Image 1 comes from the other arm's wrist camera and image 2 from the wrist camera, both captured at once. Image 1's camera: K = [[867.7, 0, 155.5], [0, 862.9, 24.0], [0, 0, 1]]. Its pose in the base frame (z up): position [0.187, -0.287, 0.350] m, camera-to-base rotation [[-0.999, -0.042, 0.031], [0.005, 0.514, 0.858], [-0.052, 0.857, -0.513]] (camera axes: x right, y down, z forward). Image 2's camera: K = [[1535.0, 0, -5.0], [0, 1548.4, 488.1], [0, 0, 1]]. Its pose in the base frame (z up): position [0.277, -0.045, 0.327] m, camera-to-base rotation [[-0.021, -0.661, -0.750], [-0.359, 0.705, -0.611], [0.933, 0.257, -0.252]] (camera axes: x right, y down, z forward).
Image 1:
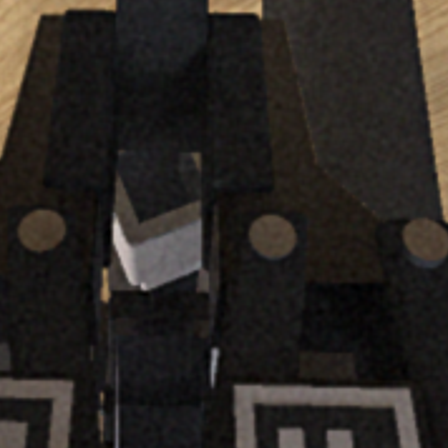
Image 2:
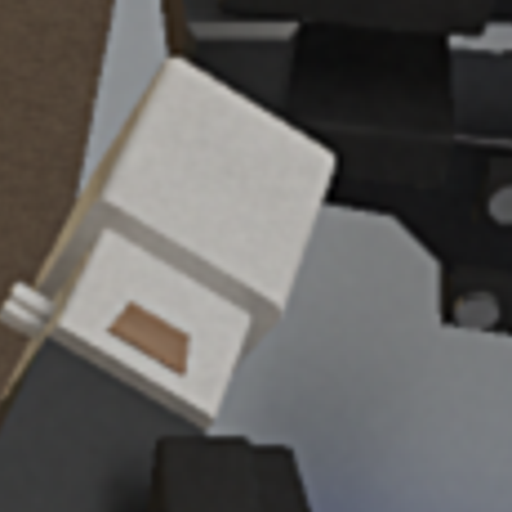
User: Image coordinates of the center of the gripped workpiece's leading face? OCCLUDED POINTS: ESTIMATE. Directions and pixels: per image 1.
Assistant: [160, 176]
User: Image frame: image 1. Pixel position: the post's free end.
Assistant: [159, 128]
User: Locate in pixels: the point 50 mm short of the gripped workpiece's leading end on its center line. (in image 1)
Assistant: [160, 269]
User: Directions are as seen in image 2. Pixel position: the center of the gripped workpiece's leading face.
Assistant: [207, 171]
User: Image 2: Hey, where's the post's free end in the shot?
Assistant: [236, 77]
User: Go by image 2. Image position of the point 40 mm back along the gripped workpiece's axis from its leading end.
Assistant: [74, 478]
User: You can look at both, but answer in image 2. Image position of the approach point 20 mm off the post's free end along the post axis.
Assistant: [259, 205]
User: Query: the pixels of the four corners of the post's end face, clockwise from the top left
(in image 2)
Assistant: [196, 37], [288, 37], [275, 116], [186, 115]
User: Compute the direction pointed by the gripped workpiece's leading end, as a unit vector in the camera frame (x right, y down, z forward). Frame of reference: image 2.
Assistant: [0.34, -0.71, 0.61]
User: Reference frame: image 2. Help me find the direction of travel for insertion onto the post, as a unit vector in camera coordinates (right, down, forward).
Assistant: [0.00, -0.75, 0.66]
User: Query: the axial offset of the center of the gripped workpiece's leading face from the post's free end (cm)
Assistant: 1.5 cm
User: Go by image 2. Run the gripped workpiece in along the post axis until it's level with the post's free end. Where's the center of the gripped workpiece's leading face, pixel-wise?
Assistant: [194, 80]
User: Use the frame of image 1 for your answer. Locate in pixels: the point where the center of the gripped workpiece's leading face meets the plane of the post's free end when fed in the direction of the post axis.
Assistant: [162, 108]
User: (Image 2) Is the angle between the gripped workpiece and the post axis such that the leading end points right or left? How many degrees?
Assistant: Right, 19°
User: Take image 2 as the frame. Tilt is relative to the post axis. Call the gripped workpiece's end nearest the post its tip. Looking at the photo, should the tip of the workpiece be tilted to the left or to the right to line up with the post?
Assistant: To the left.
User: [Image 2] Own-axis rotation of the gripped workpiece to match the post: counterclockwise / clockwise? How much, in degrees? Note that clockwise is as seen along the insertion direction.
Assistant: Counterclockwise, 23°
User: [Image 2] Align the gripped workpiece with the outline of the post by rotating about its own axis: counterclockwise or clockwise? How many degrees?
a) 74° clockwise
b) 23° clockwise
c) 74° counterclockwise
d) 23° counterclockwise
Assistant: d
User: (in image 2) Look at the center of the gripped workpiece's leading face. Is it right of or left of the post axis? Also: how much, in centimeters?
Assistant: Left, 0.4 cm
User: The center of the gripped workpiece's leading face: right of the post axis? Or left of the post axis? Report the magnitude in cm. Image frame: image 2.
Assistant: Left, 0.4 cm
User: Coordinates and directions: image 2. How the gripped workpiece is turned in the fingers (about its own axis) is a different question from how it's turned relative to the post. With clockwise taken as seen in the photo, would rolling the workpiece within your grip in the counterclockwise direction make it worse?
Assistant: No
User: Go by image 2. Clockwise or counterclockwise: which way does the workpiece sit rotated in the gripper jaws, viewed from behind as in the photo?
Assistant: Clockwise
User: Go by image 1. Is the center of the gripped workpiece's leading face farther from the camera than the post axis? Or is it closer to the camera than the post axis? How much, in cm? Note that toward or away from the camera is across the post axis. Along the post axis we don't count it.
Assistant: Farther, 0.4 cm
